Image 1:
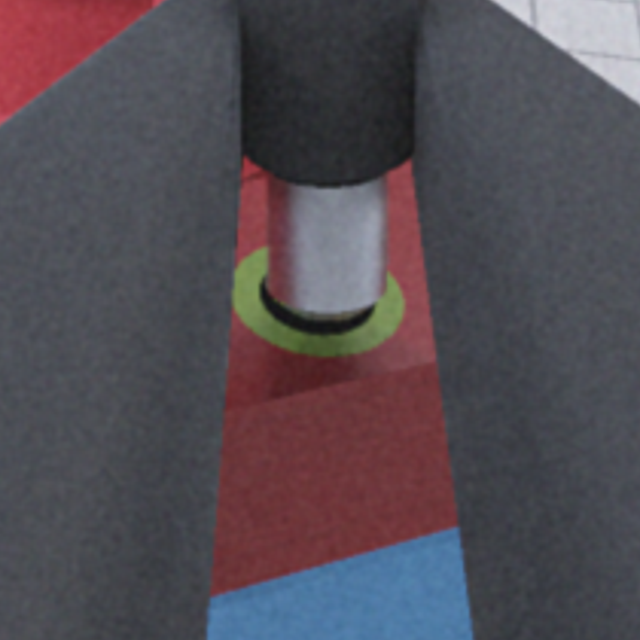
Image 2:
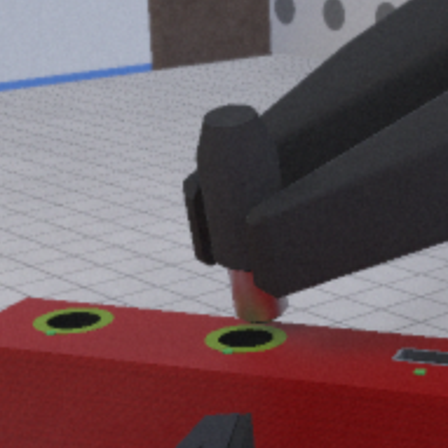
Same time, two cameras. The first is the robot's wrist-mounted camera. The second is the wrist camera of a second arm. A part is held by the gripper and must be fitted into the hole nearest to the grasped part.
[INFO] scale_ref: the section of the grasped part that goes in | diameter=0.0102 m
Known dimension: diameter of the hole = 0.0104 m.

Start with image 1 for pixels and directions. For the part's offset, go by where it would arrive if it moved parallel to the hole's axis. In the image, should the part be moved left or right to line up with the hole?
Left

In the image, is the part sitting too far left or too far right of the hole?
Right
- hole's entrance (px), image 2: (245, 338)
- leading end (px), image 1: (327, 300)

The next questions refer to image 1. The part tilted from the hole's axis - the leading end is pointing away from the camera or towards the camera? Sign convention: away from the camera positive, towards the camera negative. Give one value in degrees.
-13

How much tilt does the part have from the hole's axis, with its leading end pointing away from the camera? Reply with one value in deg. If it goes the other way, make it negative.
-13
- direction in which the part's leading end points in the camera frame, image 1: [0.00, 0.96, 0.29]
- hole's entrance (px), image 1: (317, 296)
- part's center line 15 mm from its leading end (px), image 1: (327, 135)
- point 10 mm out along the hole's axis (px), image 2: (243, 287)
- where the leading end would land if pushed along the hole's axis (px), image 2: (263, 331)

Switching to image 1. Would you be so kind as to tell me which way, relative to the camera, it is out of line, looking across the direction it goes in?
Toward the camera

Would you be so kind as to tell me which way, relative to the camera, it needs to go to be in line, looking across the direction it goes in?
Away from the camera

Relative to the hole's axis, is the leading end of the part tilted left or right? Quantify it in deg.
8° right

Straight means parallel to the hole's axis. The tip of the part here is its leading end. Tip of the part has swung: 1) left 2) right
2
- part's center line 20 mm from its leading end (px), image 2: (247, 221)
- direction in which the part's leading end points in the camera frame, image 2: [0.08, 0.87, 0.49]
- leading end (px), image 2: (262, 313)
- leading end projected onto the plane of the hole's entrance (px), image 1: (321, 332)
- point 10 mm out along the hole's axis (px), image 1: (331, 205)

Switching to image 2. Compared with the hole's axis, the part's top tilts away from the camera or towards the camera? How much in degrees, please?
14° towards

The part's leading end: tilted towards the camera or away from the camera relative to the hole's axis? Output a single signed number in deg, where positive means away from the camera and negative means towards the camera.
14
